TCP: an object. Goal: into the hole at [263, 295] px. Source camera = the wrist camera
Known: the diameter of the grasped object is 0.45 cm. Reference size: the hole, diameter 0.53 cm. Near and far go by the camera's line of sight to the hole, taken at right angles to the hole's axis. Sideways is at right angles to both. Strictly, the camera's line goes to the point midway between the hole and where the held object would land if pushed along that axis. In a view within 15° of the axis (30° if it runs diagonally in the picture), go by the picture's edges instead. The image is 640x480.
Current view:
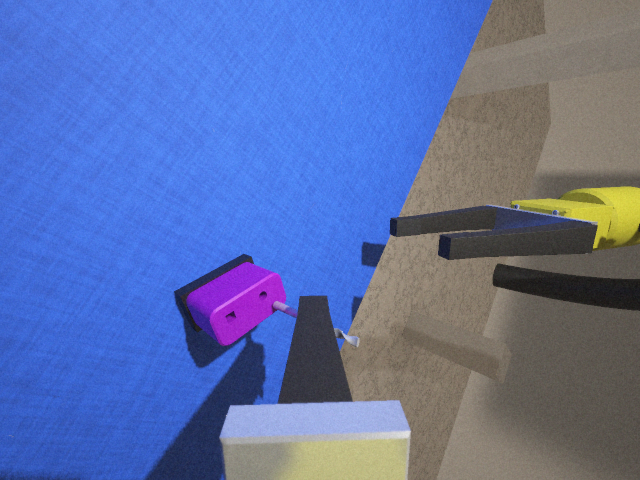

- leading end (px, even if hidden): [275, 304]
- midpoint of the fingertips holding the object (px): [313, 318]
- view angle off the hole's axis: 39°
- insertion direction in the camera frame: [-0.70, -0.16, 0.70]
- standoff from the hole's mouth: 1.4 mm
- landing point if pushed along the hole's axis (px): [274, 303]
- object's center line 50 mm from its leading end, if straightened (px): [339, 337]

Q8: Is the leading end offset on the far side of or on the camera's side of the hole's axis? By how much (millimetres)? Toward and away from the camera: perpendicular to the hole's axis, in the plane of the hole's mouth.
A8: far side, 10.4 mm

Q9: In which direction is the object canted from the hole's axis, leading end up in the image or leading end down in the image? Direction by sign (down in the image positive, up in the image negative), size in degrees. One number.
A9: +2

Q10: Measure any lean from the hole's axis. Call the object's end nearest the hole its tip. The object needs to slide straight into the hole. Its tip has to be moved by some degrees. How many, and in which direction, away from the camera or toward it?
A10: 2 degrees, away from the camera.

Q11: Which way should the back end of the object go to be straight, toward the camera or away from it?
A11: Toward the camera, by 2°.
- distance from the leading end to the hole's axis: 10.5 mm
